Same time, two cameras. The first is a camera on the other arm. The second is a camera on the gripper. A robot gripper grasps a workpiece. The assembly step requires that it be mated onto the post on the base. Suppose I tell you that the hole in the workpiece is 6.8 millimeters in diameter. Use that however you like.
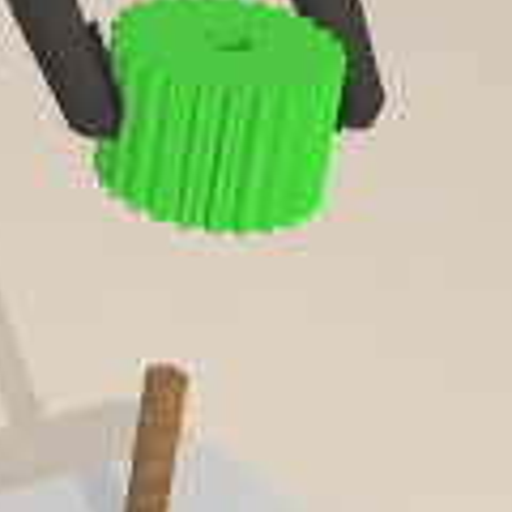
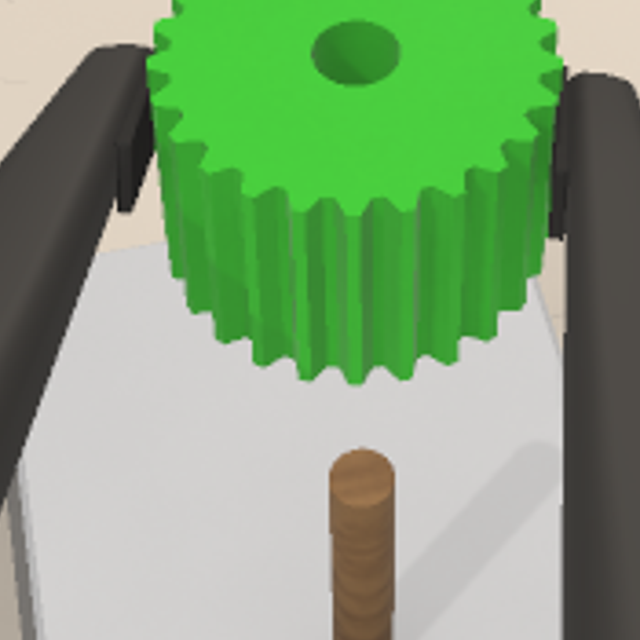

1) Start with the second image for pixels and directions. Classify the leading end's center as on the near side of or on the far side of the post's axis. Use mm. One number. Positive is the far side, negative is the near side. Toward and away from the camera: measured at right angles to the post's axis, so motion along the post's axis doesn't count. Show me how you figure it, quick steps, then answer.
The second image: leading end at [358, 225], post at [361, 477]
The first image: leading end at [206, 177], post at [166, 376]
Let g be the gap along the axis, d the offset away from the second image's camera, and s the offset to the right in the second image
s ≈ -0.1 mm
In the second image it looks 20.2 mm out along the axis: 0.53 g + 0.85 d = 20.2
In the first image it looks 27.6 mm out along the axis: 0.84 g - 0.47 d - 0.27 s = 27.6
Solving: g = 34.2 mm, d = 2.4 mm
Final answer: 2.4

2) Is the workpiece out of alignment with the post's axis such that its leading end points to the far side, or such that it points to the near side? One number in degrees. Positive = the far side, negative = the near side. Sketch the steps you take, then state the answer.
If it were straight, the workpiece would be seen about 38° from end-on
It's seen about 38° from end-on
Its back end leans 38 - 38 = 0°
Final answer: 0

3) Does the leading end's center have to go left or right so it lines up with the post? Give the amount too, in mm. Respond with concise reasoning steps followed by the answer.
Leading end at [358, 225], post at [361, 477]
Gap along the axis ≈ 34.2 mm
Pushed straight on, it lands at [360, 453]
Its miss has a component of 0.6 px left
Scale that way ≈ 10.76 px/mm
Offset = 0.6 / 10.76 = 0.1 mm
Final answer: 0.1 mm right
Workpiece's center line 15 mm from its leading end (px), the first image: [221, 80]
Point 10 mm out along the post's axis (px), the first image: [175, 317]
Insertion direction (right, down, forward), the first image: [-0.07, 0.91, 0.41]
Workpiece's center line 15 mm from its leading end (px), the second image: [356, 104]
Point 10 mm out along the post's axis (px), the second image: [361, 416]
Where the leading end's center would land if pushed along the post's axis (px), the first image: [174, 386]
